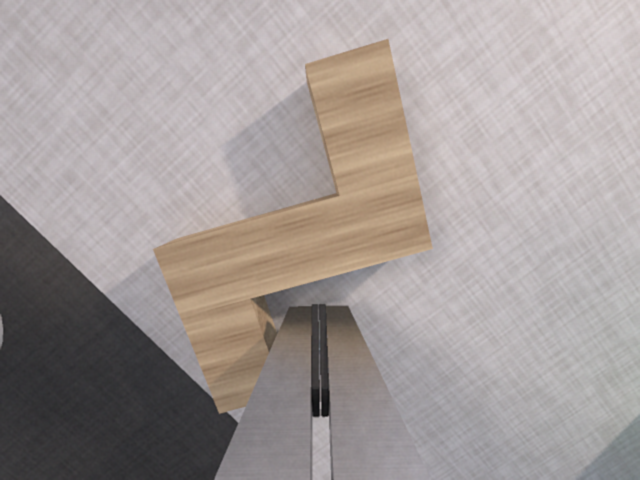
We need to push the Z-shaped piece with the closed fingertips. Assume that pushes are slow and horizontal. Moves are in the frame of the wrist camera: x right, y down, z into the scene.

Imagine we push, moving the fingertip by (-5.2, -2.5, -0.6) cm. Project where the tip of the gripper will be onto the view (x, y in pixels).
(174, 253)

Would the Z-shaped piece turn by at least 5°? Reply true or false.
true
